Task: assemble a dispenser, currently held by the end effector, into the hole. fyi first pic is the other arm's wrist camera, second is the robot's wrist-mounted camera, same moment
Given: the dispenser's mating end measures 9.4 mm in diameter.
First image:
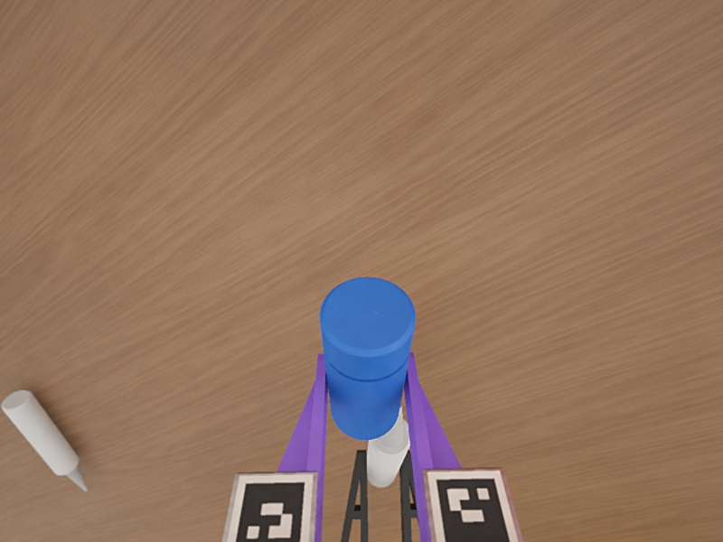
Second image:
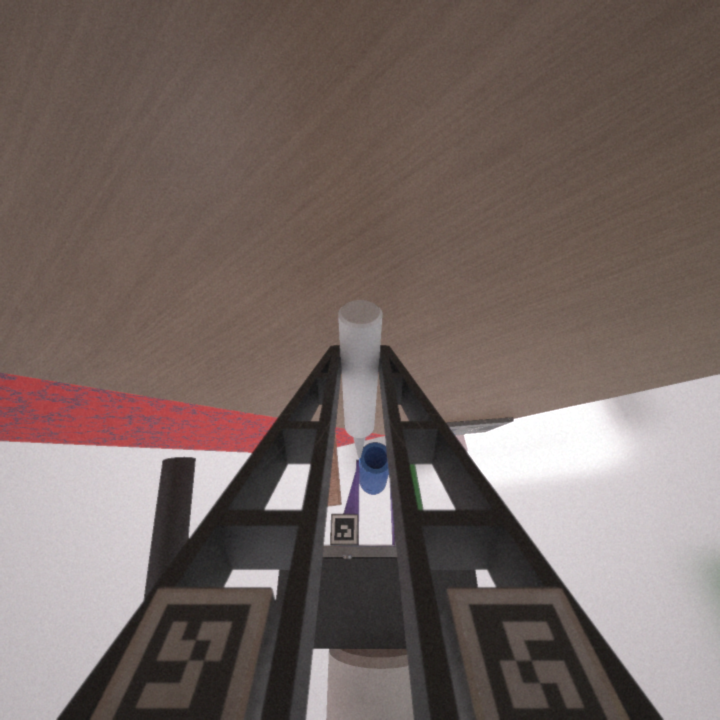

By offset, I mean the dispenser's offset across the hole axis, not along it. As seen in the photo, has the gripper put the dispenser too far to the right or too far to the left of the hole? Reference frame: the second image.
It has put it too far to the left.
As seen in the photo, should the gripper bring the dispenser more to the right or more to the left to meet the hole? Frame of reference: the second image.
It should bring it more to the right.
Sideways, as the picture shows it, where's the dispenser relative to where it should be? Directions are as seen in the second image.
Too far left
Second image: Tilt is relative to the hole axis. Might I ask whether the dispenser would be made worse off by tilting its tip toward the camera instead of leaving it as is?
Yes
